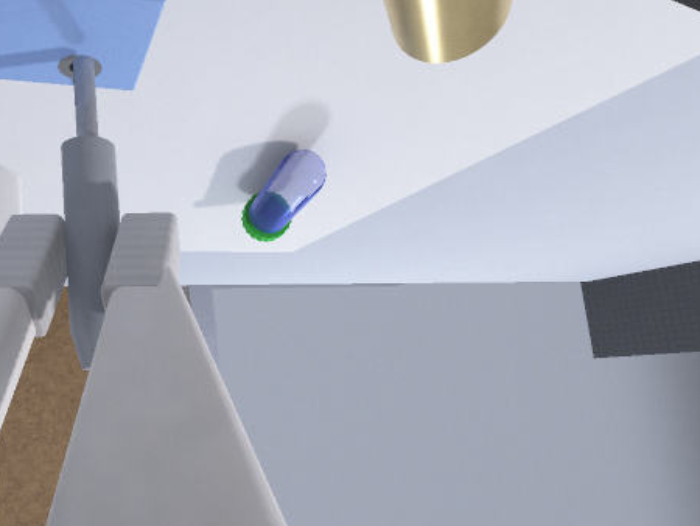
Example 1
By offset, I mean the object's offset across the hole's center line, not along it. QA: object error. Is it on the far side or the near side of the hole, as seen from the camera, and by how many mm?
Near side, 5.7 mm
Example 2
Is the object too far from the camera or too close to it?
Too close to the camera, by 5.7 mm.
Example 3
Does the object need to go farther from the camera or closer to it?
Farther from the camera, by 5.7 mm.
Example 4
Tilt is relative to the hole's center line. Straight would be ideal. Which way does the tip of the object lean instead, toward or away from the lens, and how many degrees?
Away from the lens, 2°
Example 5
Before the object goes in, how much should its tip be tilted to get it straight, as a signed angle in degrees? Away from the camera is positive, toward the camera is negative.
-2°
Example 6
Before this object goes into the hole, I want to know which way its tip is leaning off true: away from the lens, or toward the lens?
Away from the lens
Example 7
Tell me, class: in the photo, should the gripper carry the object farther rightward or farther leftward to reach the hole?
It should carry it farther leftward.
